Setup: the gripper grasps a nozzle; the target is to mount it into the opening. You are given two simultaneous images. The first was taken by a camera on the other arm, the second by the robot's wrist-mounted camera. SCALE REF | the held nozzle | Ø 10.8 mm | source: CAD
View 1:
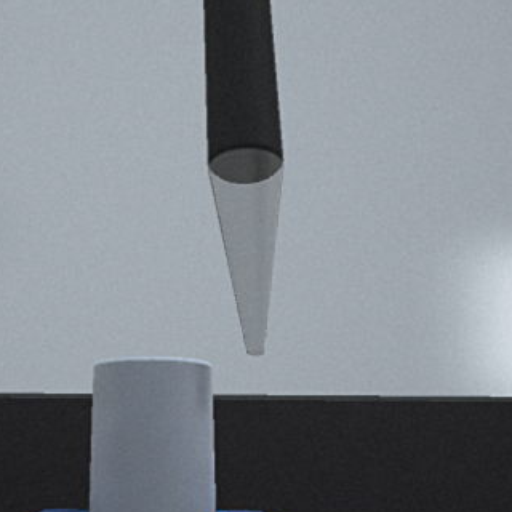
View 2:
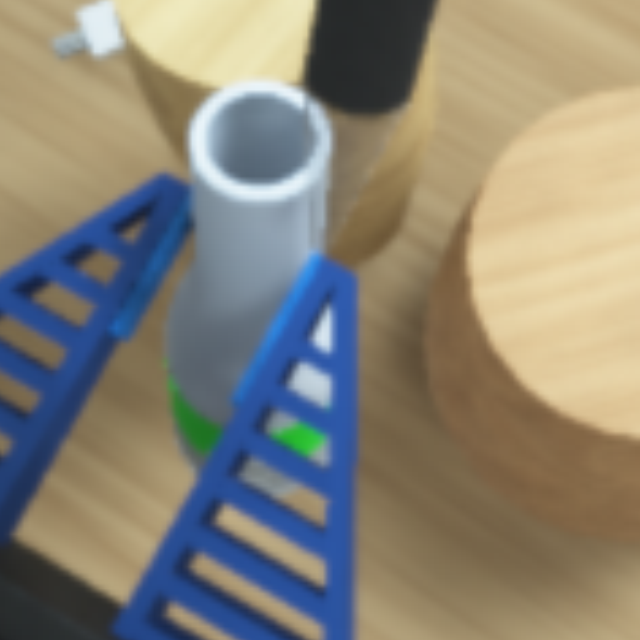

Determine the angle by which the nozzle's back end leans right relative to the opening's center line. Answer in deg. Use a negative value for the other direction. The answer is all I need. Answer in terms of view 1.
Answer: 0
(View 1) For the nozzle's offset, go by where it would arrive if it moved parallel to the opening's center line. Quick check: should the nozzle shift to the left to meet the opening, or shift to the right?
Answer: It should shift to the left.
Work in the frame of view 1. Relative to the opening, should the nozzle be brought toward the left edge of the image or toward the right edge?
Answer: It should be brought toward the left edge.
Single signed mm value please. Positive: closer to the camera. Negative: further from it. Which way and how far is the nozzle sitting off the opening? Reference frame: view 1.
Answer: 7.8
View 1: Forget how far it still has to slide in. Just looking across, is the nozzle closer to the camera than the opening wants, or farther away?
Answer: closer
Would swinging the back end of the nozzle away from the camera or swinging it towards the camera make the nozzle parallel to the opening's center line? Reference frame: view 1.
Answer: Towards
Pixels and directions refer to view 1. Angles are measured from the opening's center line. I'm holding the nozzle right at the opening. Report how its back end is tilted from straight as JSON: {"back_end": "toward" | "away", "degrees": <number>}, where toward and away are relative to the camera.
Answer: {"back_end": "away", "degrees": 10}
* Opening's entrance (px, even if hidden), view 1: (152, 364)
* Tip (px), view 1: (255, 353)
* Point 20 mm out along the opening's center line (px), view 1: (152, 221)
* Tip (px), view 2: (319, 247)
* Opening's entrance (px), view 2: (260, 138)
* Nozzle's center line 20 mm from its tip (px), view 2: (347, 126)
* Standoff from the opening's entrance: 0.3 mm
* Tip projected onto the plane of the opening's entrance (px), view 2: (319, 248)
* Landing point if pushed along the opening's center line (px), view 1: (255, 356)
